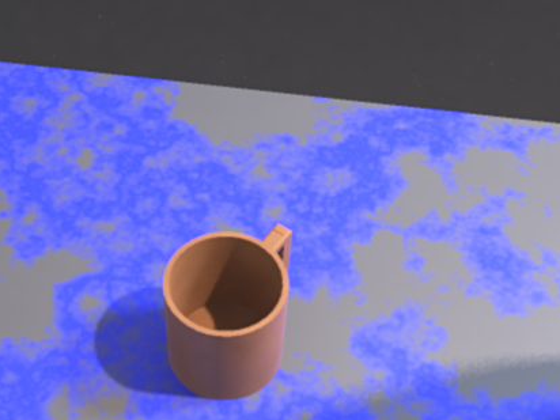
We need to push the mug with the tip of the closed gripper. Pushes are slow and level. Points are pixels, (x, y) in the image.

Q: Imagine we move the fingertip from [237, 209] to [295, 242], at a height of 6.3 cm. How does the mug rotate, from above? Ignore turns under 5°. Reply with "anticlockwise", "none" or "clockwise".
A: clockwise
